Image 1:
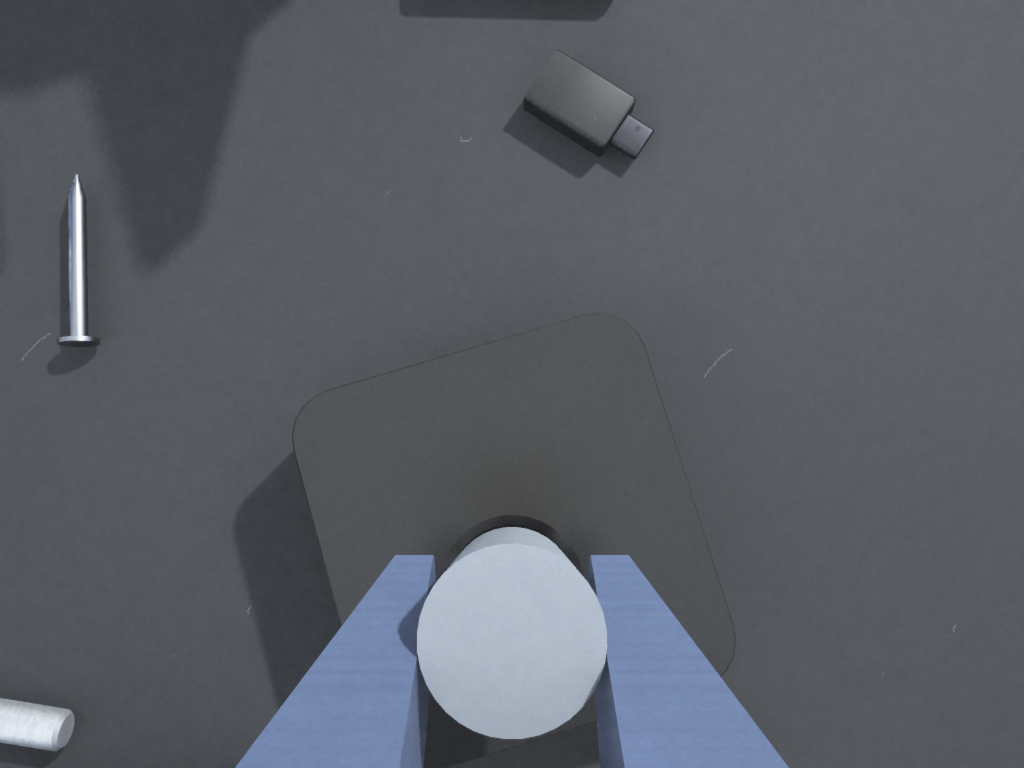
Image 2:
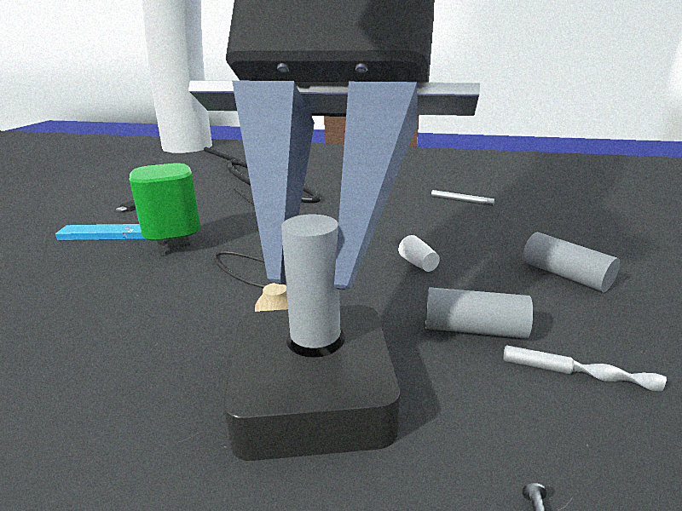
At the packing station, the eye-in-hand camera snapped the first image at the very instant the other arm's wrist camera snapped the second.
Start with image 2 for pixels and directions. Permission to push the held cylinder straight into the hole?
Yes. It's lined up and straight, so push it straight in.

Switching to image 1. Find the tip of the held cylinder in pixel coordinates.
x=512, y=591

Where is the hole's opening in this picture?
x=511, y=589

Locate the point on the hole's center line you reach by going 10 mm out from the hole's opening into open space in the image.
x=511, y=595

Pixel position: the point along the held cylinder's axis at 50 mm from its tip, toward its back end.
x=512, y=633

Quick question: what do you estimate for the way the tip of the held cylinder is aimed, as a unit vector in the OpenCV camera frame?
[0.00, 0.12, 0.99]

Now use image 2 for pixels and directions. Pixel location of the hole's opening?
x=315, y=338

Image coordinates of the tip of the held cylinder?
x=315, y=332

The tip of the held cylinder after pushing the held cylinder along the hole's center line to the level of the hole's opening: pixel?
x=315, y=338

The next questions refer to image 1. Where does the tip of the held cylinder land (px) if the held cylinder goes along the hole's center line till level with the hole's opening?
x=512, y=589
